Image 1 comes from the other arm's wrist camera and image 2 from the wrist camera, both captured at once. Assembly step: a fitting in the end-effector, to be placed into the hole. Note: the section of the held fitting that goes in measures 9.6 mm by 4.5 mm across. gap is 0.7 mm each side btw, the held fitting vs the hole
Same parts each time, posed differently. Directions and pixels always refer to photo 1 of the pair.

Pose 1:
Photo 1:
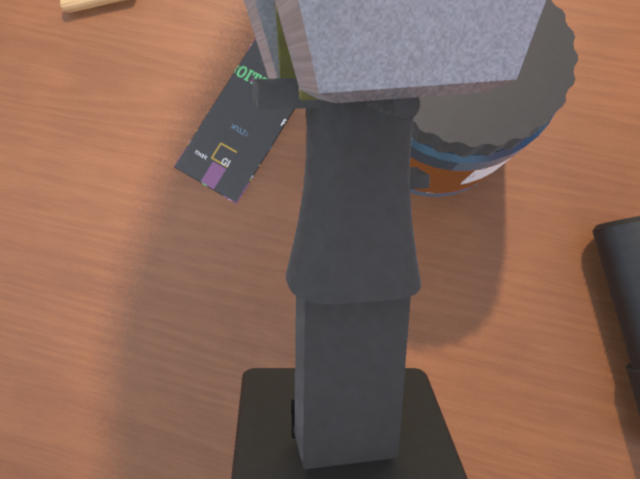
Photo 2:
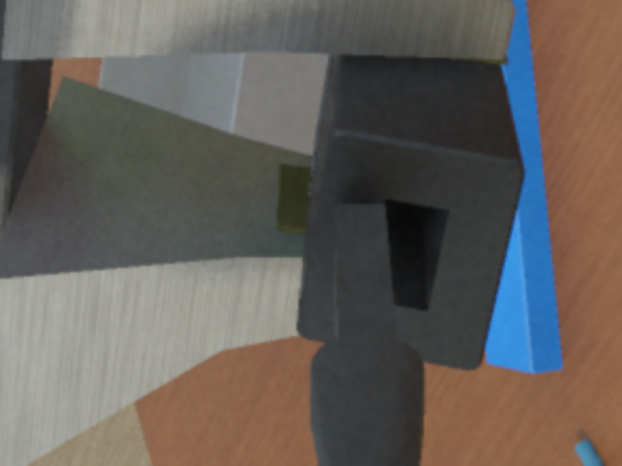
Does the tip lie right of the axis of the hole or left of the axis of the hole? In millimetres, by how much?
0.5 mm right

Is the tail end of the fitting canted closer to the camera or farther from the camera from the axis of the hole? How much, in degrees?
3 degrees farther
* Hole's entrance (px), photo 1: (341, 417)
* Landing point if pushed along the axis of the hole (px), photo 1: (344, 449)
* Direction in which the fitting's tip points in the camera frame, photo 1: [0.00, 0.96, 0.28]

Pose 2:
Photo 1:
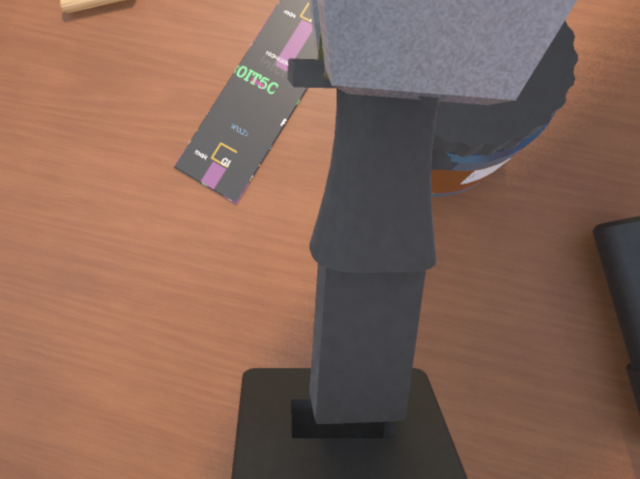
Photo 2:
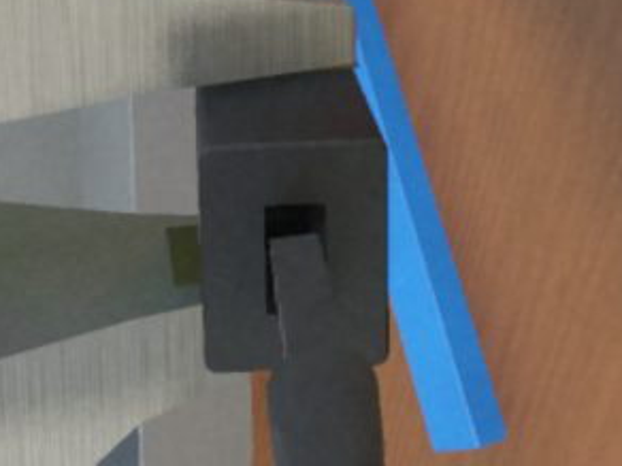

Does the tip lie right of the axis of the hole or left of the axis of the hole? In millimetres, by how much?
1.5 mm right

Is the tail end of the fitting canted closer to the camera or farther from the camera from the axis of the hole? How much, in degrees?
1 degree farther
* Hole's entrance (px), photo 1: (341, 417)
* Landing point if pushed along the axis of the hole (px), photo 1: (355, 417)
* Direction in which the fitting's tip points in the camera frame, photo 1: [-0.04, 0.95, 0.32]

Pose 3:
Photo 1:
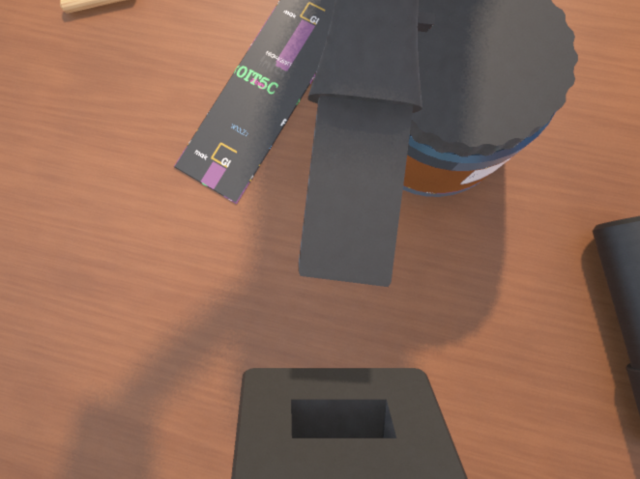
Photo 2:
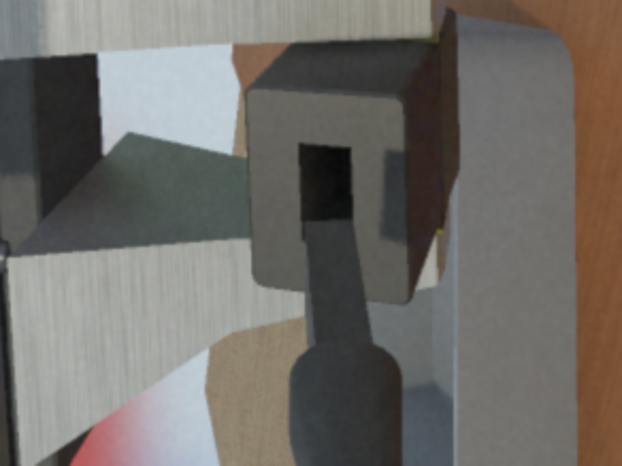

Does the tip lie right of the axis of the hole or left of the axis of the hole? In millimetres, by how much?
0.6 mm left

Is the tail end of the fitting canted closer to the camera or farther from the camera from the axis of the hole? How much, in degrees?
19 degrees farther
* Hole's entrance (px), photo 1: (341, 417)
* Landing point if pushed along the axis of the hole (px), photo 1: (337, 392)
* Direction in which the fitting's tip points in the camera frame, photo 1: [-0.12, 0.99, 0.02]
